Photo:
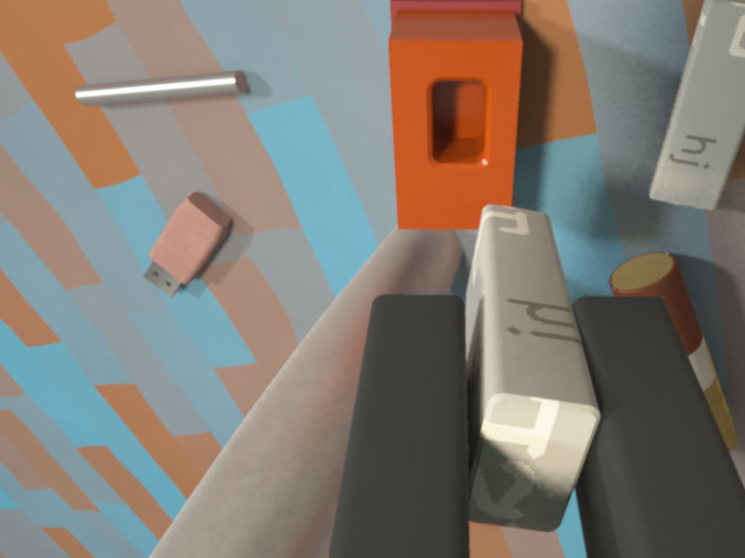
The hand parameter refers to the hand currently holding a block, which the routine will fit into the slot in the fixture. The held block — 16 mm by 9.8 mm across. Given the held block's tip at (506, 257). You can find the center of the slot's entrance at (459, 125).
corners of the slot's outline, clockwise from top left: (431, 82), (488, 82), (484, 165), (432, 165)
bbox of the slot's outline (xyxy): [431, 82, 488, 165]
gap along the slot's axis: 52.2 mm
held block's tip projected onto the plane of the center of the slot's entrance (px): (491, 127)

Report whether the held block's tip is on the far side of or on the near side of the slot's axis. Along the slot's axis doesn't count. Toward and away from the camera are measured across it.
far side

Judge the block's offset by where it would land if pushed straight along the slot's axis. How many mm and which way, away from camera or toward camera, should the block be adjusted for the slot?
0.9 mm toward the camera.

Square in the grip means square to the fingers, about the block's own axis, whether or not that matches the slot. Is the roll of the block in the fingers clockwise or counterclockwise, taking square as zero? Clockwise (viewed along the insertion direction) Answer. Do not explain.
clockwise

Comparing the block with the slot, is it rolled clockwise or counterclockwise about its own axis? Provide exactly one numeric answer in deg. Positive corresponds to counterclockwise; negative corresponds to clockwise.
-8.7

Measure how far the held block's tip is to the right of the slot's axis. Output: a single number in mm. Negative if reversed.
6.8

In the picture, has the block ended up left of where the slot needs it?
No

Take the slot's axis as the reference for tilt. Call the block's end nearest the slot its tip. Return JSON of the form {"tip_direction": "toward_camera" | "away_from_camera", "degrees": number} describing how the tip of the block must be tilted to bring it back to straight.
{"tip_direction": "toward_camera", "degrees": 6.3}

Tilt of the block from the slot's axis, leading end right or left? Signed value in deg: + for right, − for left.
0.8

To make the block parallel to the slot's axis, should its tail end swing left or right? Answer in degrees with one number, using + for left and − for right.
-0.8
